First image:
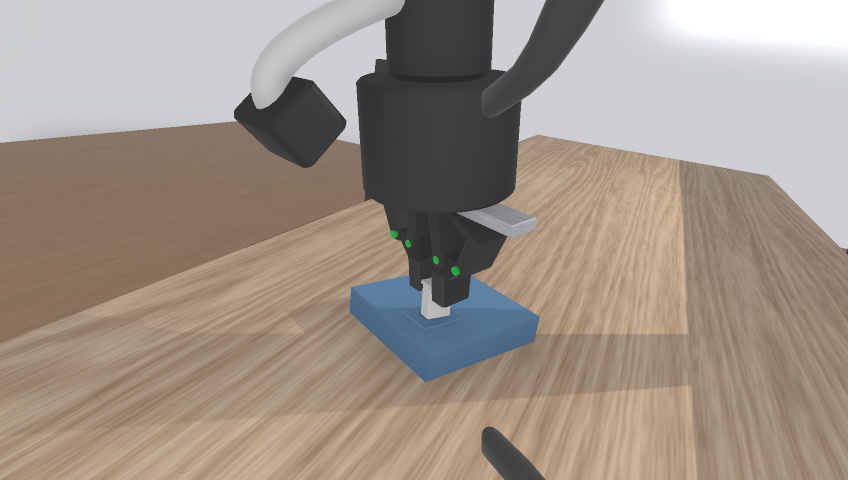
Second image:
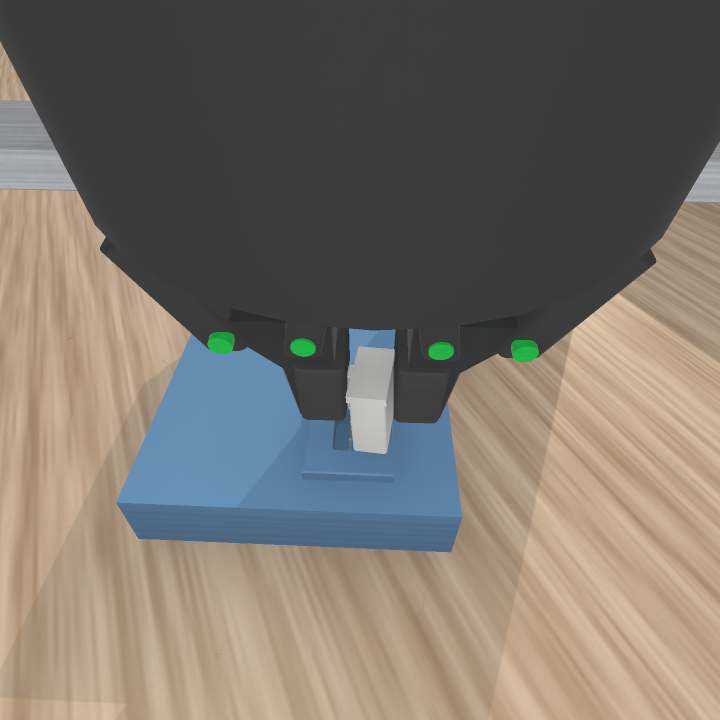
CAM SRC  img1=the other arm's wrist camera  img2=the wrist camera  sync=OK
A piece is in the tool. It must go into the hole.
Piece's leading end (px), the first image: (435, 314)
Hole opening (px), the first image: (432, 314)
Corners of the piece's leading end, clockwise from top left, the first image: (420, 313), (442, 309), (450, 315), (427, 319)
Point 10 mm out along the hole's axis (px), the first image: (434, 299)
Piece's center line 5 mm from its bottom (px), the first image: (435, 306)
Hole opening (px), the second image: (350, 427)
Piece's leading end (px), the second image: (374, 429)
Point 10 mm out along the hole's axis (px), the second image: (351, 402)
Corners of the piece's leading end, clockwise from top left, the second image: (363, 405), (394, 409), (386, 455), (353, 451)
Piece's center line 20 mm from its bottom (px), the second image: (371, 375)
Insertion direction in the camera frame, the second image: [-0.02, 0.73, 0.69]
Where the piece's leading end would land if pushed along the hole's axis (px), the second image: (373, 438)
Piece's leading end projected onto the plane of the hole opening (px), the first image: (434, 320)

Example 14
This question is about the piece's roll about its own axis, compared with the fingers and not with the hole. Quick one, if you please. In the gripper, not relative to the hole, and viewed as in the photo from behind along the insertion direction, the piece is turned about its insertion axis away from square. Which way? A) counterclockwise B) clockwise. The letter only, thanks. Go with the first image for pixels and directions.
B

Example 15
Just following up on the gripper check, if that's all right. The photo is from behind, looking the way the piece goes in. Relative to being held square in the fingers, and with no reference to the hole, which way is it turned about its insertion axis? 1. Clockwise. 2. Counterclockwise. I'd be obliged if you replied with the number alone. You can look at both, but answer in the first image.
1

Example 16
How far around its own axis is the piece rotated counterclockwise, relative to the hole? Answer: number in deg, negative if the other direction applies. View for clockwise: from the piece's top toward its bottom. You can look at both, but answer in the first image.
-8

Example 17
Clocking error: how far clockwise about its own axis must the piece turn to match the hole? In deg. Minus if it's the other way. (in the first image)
-8

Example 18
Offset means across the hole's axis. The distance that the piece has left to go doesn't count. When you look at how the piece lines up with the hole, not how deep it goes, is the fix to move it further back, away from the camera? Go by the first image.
Yes

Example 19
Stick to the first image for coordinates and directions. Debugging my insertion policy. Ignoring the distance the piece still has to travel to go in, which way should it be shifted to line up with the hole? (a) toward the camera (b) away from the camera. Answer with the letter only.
b
